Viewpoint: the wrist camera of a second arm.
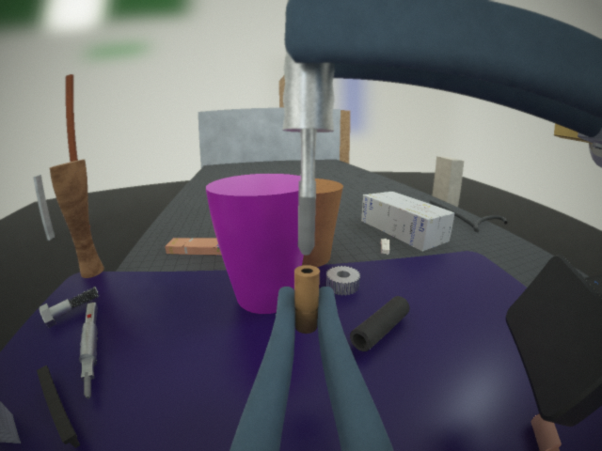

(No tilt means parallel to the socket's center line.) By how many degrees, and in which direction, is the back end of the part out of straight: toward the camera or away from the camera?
3°, away from the camera

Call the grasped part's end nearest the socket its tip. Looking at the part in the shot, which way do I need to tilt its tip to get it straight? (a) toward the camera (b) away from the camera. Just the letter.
b

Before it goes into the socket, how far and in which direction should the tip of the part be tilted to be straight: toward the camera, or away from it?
3° away from the camera

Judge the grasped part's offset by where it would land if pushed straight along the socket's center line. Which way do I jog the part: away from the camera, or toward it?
away

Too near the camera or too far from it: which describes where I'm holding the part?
Too near the camera.

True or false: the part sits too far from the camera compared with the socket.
False
